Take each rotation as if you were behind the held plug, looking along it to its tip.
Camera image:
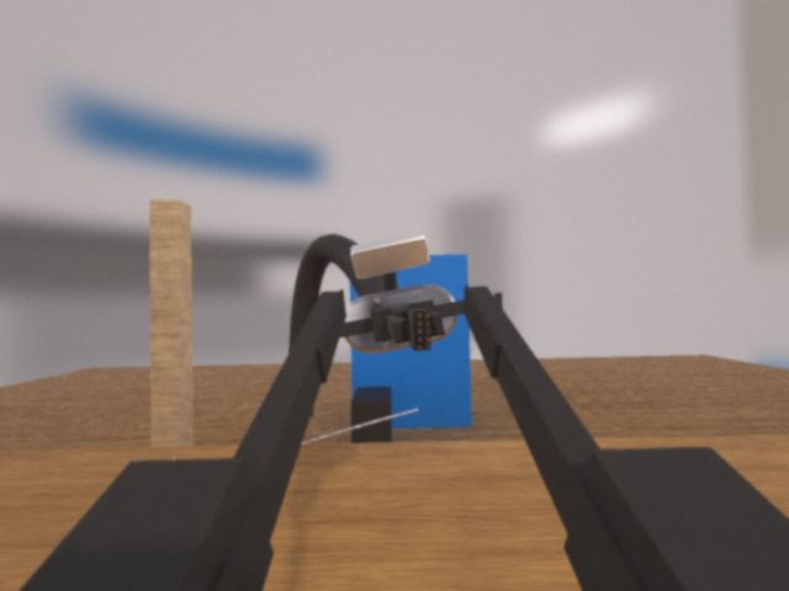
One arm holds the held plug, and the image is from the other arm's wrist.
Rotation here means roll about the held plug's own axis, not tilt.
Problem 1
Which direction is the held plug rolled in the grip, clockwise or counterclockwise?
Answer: counterclockwise
